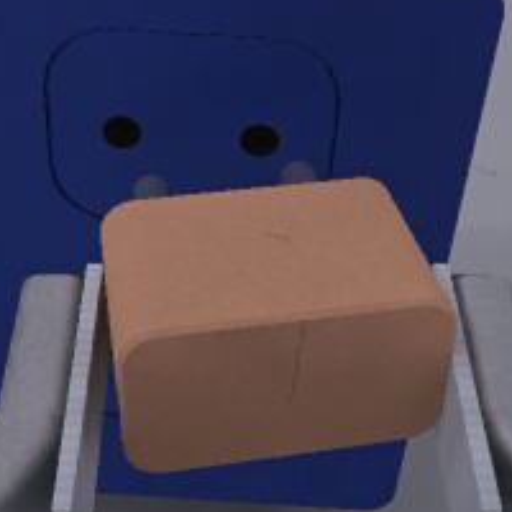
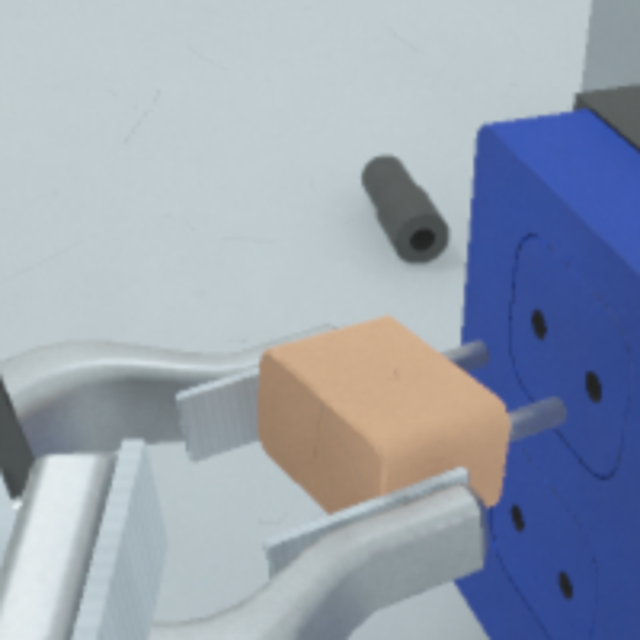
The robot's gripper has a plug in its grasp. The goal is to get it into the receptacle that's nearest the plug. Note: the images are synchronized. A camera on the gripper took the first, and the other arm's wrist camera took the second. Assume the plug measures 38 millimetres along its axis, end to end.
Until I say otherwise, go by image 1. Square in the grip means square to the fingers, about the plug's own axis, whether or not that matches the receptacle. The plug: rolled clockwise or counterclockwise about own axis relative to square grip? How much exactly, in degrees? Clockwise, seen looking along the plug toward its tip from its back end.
0 deg

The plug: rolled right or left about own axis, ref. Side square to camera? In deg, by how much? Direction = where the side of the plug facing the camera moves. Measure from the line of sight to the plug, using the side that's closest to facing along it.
14 deg right

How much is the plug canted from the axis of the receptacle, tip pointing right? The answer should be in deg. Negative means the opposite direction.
-12

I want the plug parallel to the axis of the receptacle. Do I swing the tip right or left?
Right

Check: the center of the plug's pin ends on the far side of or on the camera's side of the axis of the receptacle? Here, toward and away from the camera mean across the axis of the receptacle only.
Camera's side

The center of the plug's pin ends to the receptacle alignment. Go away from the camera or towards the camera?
Away

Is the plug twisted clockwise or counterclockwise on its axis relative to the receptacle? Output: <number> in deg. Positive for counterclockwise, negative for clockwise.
2

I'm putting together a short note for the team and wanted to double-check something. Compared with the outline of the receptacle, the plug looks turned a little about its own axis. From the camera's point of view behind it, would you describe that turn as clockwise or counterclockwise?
Counterclockwise

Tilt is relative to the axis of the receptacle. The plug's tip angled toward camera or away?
away

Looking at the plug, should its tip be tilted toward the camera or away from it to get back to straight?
toward

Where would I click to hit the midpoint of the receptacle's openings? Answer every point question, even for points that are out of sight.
(190, 136)

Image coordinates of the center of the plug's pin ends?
(223, 180)

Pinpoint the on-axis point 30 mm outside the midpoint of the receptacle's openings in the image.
(170, 284)

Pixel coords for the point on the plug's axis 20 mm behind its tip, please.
(254, 276)

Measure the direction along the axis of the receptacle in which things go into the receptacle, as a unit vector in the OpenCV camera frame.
[0.05, -0.59, 0.81]

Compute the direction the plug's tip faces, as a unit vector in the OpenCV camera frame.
[-0.17, -0.53, 0.83]

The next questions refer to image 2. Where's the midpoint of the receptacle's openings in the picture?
(565, 354)

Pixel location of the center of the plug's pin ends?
(520, 380)

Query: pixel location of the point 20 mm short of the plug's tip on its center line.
(418, 414)

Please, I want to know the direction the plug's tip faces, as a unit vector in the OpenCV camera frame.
[0.78, -0.23, 0.58]

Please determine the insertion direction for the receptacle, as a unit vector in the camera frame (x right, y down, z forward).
[0.90, -0.18, 0.39]

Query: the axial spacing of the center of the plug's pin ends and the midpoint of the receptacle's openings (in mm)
10.9

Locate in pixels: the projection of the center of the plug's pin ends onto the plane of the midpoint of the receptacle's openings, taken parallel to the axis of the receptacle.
(580, 367)

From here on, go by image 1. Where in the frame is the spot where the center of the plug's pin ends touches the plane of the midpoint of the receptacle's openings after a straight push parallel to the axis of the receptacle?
(227, 133)

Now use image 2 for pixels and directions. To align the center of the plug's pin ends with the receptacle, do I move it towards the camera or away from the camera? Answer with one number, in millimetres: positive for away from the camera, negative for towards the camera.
4.5

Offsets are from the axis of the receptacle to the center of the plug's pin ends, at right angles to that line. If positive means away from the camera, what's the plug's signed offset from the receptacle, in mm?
-4.5 mm
